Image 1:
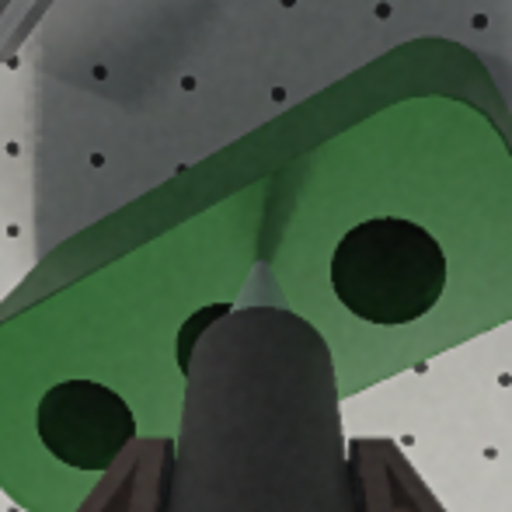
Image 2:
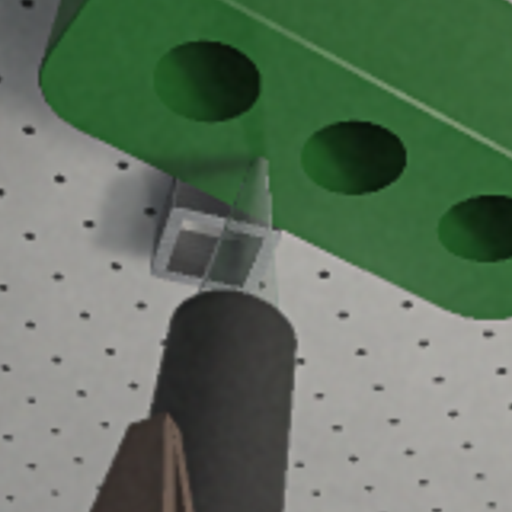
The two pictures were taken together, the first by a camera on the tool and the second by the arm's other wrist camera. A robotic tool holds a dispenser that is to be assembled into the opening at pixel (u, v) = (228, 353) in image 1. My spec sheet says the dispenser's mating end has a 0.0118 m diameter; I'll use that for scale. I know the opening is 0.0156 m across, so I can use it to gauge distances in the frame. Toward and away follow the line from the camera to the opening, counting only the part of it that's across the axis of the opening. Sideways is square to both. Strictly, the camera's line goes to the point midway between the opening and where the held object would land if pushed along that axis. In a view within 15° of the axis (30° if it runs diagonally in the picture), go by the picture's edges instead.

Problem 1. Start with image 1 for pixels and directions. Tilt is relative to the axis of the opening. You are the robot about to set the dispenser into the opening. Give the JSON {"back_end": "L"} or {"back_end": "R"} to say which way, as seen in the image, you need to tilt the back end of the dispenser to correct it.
{"back_end": "L"}

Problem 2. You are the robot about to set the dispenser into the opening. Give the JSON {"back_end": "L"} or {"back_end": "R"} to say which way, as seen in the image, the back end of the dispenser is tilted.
{"back_end": "R"}

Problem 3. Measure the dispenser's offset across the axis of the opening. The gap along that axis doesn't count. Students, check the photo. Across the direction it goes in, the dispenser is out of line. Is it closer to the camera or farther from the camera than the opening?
Closer

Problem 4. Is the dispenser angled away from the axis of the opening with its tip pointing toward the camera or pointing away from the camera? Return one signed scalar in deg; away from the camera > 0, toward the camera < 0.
4

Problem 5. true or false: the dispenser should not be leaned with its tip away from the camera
true
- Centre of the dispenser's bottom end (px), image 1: (261, 268)
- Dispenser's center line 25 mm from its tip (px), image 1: (261, 341)
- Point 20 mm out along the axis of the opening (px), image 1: (201, 420)
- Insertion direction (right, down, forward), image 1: [0.14, -0.40, 0.91]
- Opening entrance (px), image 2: (353, 158)
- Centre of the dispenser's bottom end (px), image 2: (259, 162)
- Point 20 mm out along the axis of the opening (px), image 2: (361, 269)
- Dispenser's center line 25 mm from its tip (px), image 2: (240, 285)
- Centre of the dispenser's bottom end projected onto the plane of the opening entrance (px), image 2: (259, 161)
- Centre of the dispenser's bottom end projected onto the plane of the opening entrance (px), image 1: (261, 267)
